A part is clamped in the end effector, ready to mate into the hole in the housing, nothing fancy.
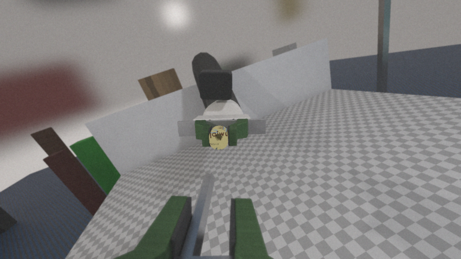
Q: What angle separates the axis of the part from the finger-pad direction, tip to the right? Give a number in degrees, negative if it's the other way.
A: 0
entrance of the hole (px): (218, 137)
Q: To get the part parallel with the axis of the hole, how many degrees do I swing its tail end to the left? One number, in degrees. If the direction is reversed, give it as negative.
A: 0
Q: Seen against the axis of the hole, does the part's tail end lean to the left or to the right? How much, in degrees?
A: 0°
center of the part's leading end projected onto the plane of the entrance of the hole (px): (217, 144)
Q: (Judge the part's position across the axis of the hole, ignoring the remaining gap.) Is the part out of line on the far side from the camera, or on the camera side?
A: On the far side from the camera, 7.6 mm.
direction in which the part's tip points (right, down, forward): [0.01, -0.24, 0.97]
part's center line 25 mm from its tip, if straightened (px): (202, 203)
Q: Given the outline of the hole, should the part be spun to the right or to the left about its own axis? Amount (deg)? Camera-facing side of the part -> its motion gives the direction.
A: Can't tell exactly from this view: somewhere between 5° left and 28° right. A closer look or another angle would help.
